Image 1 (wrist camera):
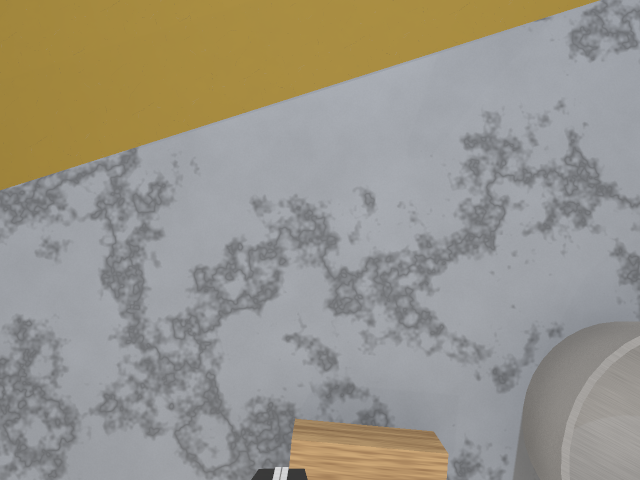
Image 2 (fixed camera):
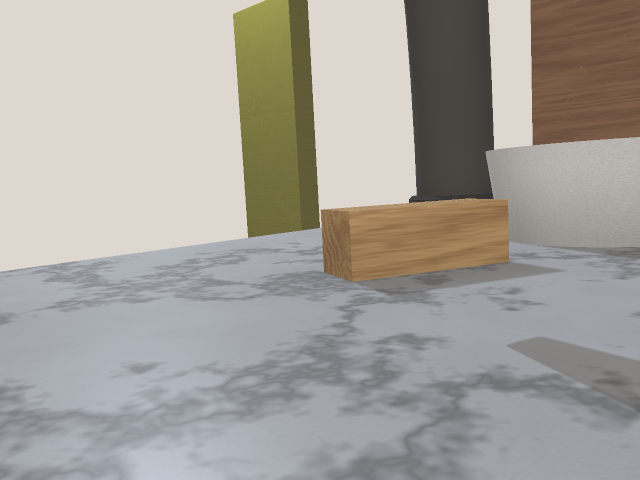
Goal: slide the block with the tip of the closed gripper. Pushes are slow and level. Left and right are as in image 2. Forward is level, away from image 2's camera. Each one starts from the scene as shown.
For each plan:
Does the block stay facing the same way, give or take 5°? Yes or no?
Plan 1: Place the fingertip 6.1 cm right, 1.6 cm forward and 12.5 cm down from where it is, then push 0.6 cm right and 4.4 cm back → No
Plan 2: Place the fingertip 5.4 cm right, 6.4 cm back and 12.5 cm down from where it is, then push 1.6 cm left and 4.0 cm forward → No
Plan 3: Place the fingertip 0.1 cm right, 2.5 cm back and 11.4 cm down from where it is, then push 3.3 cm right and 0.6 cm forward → Yes
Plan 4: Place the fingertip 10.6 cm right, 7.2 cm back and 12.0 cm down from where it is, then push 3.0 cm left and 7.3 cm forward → No
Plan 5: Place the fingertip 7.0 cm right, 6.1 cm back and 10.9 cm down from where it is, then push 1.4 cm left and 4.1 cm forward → No
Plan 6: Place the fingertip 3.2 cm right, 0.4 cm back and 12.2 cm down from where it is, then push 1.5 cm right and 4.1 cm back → No
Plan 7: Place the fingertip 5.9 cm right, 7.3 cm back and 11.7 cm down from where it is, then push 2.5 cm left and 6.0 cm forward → No
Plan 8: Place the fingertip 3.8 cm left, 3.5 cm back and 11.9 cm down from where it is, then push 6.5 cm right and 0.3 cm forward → Yes
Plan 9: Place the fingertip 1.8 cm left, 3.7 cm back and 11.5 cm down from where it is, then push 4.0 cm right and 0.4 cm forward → Yes
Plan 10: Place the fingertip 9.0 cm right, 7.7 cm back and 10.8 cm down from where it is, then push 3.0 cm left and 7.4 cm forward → No
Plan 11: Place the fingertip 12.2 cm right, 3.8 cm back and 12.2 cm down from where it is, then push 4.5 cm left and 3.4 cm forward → No
